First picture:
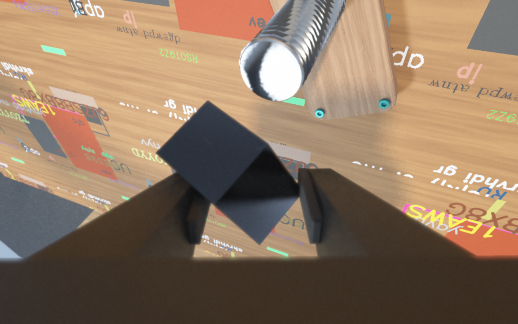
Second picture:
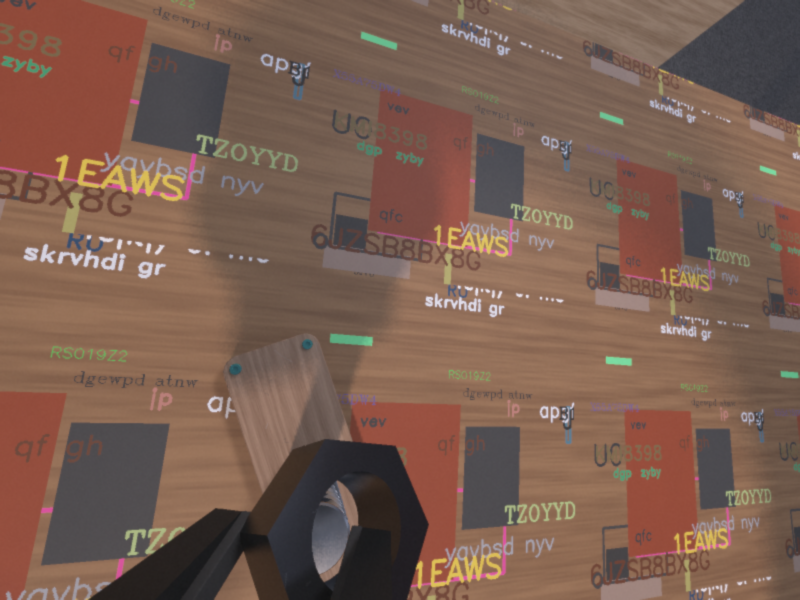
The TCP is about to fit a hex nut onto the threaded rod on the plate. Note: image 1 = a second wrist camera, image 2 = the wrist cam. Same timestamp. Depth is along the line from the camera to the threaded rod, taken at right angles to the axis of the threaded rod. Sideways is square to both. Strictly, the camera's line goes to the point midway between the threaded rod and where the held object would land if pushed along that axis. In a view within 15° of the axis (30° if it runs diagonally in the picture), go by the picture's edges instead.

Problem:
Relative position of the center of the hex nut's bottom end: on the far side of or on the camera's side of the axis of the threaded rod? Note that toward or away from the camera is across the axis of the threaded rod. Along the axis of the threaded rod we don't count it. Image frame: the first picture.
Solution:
far side

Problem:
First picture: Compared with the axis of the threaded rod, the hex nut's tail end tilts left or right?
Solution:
left

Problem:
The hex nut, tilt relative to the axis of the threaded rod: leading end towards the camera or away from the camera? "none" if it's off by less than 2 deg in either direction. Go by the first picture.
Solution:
towards

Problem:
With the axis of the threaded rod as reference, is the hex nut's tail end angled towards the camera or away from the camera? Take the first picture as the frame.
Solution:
away
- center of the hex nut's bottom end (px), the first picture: (248,150)
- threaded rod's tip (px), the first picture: (269,73)
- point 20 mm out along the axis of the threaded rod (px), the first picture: (240,113)
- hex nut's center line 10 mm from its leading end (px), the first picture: (223,177)
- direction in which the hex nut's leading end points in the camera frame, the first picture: [0.65, -0.73, 0.21]
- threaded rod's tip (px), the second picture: (315,540)
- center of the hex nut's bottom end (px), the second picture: (320,527)
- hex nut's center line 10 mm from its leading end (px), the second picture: (342,528)
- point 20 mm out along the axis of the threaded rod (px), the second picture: (320,588)
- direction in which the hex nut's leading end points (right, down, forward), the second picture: [-0.62, 0.42, 0.66]
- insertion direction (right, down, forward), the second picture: [-0.29, 0.13, 0.95]
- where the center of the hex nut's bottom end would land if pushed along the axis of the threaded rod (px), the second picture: (315,492)
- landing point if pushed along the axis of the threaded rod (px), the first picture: (273,110)

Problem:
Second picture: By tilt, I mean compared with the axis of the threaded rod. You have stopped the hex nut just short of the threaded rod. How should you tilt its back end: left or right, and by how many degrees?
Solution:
Left, 25.5°

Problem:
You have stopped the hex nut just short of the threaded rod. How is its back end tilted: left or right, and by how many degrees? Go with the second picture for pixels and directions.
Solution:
Right, 25.5°
